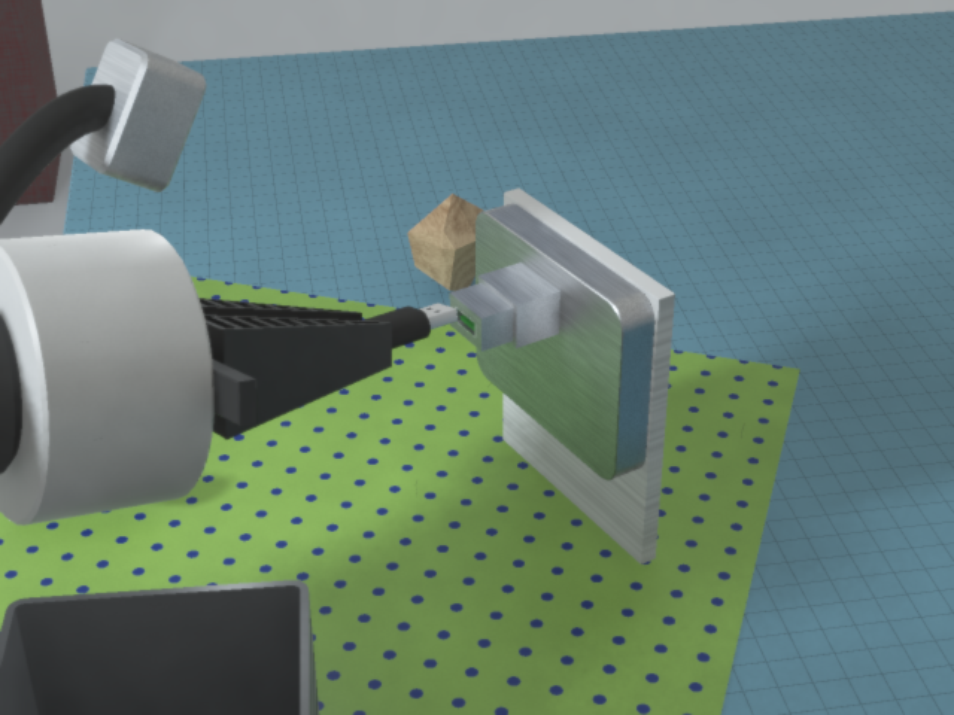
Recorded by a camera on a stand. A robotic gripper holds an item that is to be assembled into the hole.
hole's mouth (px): (465, 322)
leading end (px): (448, 311)
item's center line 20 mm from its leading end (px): (398, 327)
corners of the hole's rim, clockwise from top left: (455, 307), (475, 323), (475, 336), (456, 320)
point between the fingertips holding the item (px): (374, 338)
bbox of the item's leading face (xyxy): [438, 302, 458, 321]
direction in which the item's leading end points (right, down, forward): [0.83, -0.28, 0.48]
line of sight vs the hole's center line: 64°
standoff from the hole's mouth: 0.0068 m
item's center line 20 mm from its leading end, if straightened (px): (397, 328)
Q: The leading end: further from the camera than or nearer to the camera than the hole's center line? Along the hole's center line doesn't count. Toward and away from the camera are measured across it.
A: nearer
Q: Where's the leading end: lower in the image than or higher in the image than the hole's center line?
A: higher
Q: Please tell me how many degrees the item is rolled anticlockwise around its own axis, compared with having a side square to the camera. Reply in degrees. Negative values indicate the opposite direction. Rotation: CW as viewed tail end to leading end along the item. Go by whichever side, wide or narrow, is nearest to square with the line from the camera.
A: -19
